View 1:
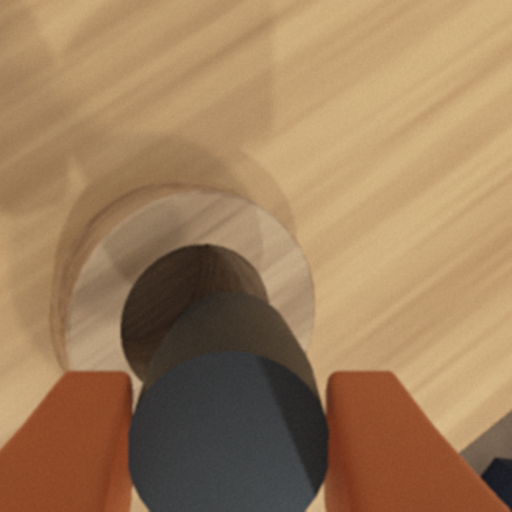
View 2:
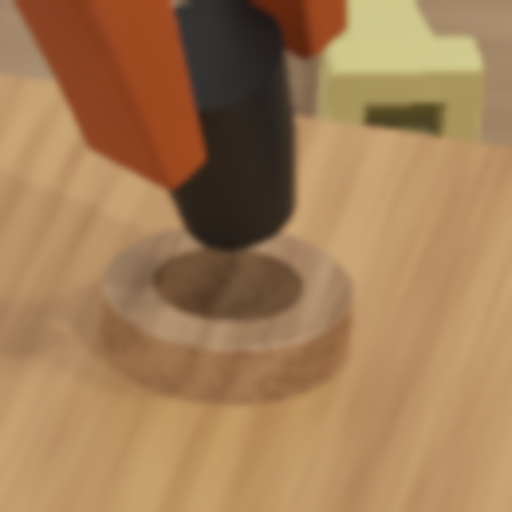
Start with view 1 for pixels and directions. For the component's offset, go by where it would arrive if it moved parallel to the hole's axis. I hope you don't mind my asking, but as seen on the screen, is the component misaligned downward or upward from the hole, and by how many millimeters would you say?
Downward, 0.7 mm
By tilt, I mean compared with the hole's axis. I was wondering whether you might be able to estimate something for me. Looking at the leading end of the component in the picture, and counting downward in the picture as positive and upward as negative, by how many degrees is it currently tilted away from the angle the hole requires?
-1.8°
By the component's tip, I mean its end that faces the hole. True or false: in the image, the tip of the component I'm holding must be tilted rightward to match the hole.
False
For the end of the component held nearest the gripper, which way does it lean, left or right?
left
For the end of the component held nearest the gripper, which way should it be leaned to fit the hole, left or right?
right
